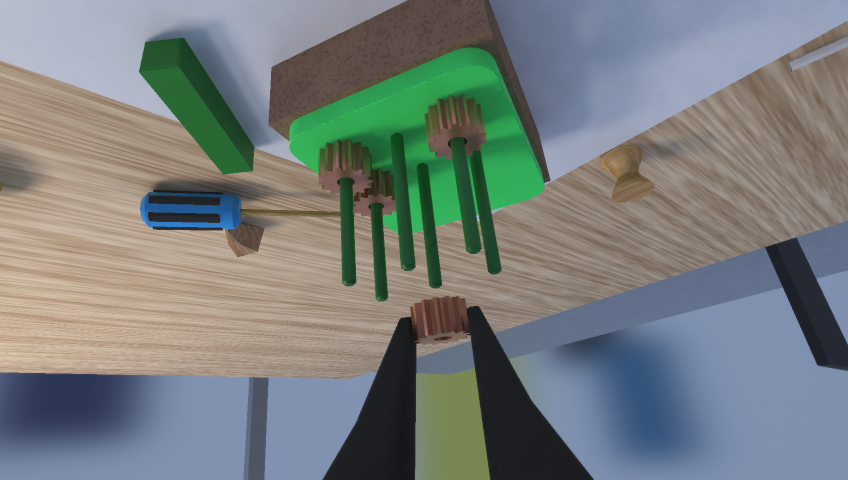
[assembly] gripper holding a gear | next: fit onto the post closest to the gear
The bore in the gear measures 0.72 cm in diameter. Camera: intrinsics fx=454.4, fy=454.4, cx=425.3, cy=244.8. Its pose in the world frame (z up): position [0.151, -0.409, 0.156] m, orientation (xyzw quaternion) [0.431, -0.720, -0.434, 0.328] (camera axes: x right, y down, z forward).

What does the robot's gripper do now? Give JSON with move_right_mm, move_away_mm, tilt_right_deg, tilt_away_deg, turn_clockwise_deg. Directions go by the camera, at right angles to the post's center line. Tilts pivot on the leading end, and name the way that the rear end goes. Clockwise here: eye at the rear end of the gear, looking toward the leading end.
{"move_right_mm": 0.0, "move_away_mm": -0.3, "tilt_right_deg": -2, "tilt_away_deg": -2, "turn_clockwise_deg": 0}

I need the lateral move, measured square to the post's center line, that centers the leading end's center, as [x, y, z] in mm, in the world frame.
[0.3, -0.1, 0.0]

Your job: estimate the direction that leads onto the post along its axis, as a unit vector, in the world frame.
[0.00, 0.00, -1.00]

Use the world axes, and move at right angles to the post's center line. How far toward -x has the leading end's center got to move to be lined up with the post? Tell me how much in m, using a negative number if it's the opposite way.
0.000

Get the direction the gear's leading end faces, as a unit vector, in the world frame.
[0.04, 0.01, -1.00]

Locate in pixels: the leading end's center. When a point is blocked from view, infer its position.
[438, 304]

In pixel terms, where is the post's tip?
[436, 287]

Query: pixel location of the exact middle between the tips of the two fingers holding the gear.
[441, 321]

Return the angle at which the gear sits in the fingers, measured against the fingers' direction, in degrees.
41

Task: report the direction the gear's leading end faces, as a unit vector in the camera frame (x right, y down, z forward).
[-0.13, -0.92, 0.38]

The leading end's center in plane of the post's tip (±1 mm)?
No

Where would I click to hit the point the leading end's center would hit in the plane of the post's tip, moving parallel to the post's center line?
[436, 287]

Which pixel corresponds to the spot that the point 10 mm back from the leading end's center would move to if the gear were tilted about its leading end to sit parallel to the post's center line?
[440, 329]
